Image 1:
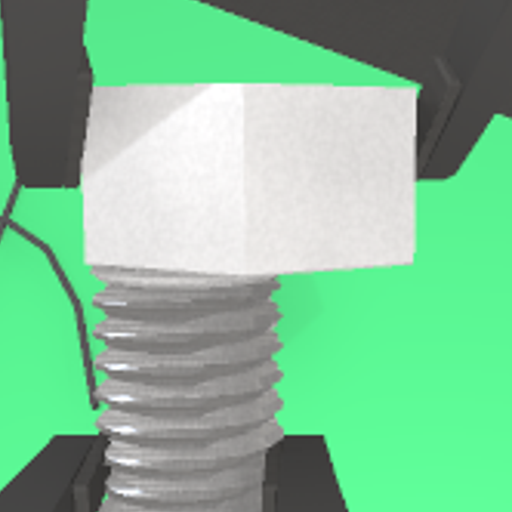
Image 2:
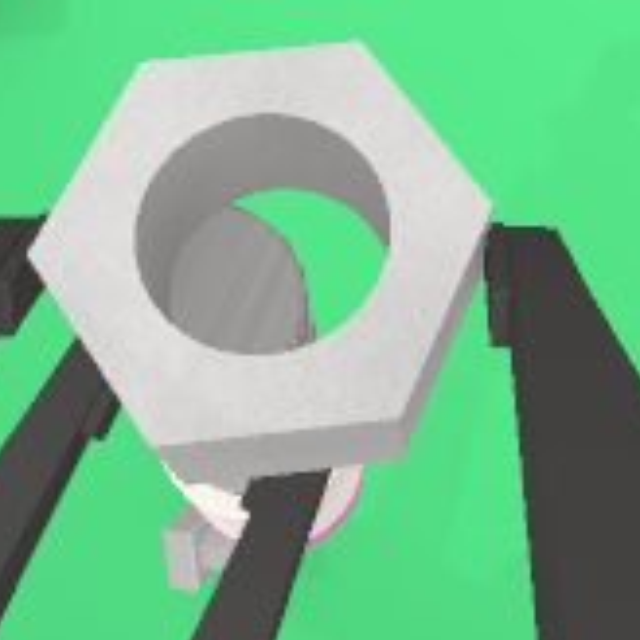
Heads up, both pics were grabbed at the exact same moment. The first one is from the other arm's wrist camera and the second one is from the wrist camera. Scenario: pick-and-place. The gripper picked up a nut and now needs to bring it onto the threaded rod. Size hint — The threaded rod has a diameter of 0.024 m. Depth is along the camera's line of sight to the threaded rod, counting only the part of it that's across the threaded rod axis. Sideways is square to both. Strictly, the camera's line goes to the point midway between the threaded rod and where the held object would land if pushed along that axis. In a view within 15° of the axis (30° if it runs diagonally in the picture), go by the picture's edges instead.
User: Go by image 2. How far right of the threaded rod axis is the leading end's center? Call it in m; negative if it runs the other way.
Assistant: 0.0086

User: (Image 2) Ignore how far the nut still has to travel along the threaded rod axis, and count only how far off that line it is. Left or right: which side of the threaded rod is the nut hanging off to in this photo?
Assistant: right

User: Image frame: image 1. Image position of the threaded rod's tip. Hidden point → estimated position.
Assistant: (186,260)

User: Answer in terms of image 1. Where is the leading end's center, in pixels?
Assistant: (255,254)

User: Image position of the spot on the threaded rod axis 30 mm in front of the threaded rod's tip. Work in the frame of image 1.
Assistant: (180,8)

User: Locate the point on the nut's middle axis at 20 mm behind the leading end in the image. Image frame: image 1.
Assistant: (252,94)

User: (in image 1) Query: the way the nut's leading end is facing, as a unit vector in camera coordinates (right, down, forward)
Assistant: [0.00, 0.98, 0.18]

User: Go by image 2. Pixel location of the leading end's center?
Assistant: (282,293)

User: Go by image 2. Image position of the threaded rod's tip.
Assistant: (197,298)

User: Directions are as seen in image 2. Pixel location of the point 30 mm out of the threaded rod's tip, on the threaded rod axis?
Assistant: (148,199)

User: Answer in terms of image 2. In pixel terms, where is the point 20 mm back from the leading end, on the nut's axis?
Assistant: (263,230)

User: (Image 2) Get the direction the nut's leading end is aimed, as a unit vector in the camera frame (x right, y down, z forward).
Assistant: [-0.02, 0.44, 0.90]

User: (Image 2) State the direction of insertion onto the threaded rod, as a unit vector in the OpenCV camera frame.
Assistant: [-0.02, 0.44, 0.90]

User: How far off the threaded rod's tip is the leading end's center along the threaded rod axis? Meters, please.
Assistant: 0.0002 m

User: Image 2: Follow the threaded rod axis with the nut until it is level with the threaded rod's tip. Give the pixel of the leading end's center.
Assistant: (282,294)

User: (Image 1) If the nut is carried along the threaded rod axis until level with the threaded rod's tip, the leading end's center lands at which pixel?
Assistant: (255,256)

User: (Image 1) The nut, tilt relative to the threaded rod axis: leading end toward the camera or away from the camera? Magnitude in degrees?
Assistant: Toward, 0.2°
